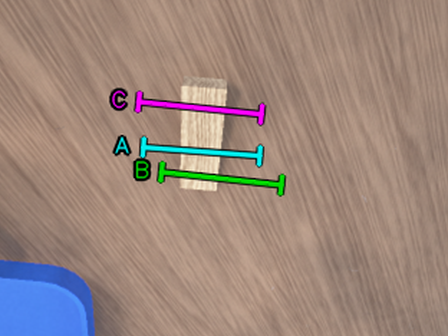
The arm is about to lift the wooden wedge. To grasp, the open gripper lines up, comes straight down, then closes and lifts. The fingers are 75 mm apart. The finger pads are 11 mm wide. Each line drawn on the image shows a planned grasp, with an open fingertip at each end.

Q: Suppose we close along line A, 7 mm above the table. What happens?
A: It's held firmly, and lifts cleanly.
